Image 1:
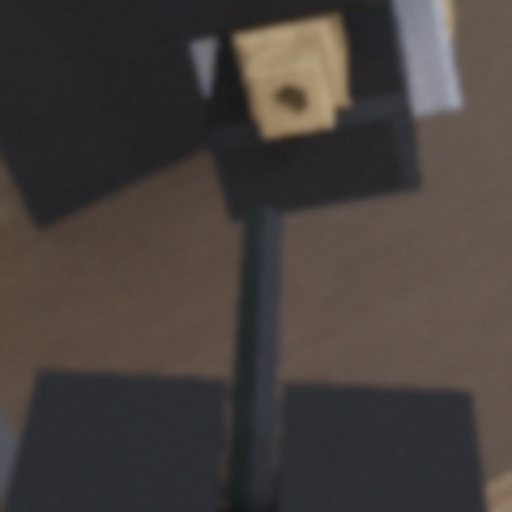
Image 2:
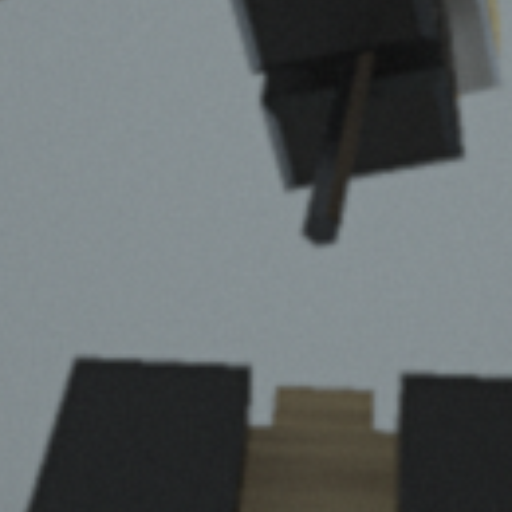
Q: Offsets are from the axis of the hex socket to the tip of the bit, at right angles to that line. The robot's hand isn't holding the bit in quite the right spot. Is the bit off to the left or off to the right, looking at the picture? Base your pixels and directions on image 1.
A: It's off to the left.
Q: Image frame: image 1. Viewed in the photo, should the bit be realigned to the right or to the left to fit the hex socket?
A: Right
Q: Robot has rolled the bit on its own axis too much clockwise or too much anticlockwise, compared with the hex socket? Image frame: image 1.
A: clockwise
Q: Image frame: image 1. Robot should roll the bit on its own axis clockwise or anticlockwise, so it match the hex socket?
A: anticlockwise
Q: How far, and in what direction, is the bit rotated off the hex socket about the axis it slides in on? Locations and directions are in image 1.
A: 18 degrees clockwise
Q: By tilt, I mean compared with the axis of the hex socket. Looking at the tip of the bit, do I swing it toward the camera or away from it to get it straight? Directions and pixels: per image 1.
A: Away
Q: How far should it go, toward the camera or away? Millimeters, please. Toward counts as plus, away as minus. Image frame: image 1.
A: -1 mm
